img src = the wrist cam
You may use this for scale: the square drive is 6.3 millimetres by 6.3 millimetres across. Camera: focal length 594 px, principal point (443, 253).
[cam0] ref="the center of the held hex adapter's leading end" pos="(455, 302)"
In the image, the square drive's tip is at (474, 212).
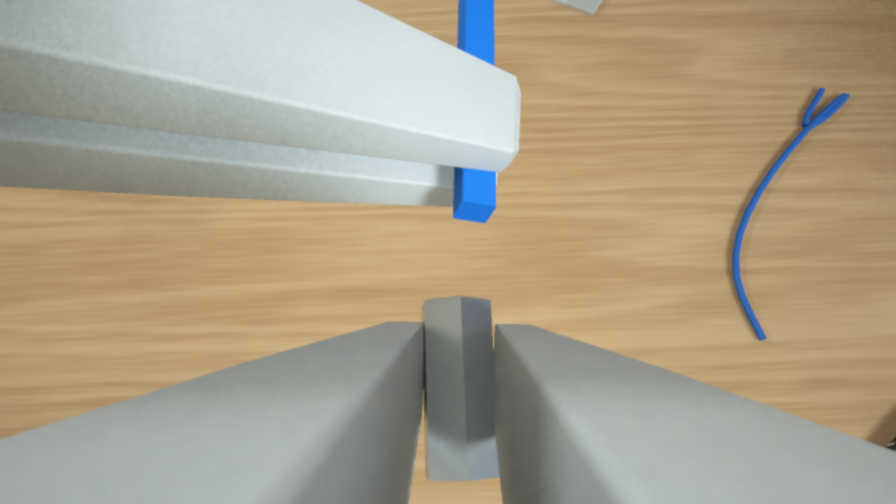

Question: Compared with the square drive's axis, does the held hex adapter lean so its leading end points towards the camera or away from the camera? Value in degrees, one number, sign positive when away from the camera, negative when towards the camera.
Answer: -11
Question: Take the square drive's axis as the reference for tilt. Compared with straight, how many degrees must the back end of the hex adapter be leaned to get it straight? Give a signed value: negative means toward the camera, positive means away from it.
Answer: -11°
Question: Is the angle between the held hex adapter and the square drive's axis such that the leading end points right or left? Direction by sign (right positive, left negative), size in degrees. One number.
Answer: -3
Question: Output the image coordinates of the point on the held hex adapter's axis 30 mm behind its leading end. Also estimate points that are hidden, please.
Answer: (461, 471)
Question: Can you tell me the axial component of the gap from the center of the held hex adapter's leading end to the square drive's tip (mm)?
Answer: 12.1 mm
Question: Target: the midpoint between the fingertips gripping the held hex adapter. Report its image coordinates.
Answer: (458, 366)
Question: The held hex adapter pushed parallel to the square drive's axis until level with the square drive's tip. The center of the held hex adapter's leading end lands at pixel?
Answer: (456, 245)
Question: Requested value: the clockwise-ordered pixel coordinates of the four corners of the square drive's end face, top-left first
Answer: (462, 200), (497, 206), (485, 223), (452, 218)
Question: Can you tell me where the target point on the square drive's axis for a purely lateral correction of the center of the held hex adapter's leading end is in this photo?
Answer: (473, 274)
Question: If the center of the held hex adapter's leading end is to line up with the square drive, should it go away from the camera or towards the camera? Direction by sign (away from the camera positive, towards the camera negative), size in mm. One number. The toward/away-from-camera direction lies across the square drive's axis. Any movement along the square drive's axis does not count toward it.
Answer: -13.0
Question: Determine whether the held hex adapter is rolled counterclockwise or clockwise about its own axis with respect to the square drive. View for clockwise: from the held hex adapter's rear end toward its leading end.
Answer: Counterclockwise
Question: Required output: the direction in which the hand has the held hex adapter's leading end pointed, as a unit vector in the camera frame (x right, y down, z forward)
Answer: [-0.03, -0.96, 0.27]
